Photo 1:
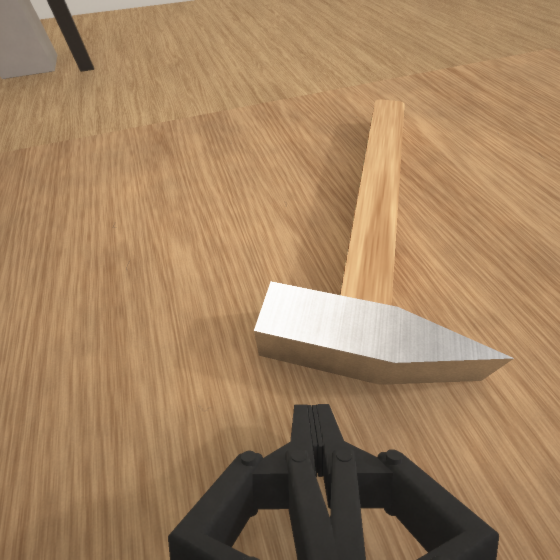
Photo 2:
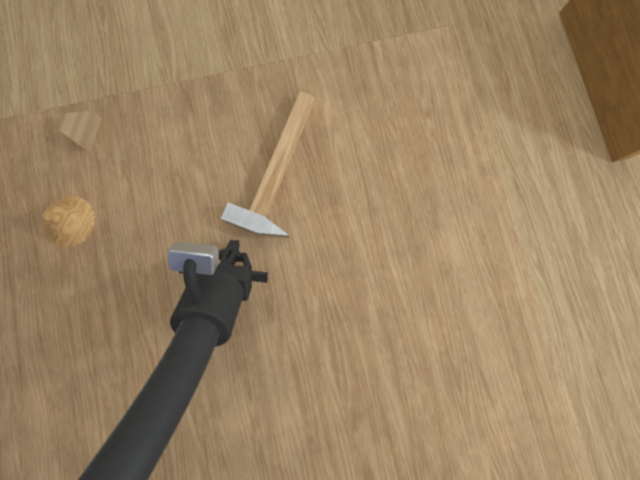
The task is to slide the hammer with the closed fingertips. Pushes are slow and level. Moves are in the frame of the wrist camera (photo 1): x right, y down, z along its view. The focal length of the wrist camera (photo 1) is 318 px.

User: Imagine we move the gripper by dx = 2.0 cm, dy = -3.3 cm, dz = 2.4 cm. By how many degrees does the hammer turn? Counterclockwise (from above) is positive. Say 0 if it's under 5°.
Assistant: 0

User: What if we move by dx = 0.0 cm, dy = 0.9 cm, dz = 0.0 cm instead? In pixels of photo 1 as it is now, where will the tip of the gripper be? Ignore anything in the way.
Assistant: [311, 440]

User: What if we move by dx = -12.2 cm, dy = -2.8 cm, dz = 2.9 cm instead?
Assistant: [58, 337]

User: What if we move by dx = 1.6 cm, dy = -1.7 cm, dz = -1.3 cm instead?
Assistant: [358, 386]

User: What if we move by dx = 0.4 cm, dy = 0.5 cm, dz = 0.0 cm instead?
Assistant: [322, 431]
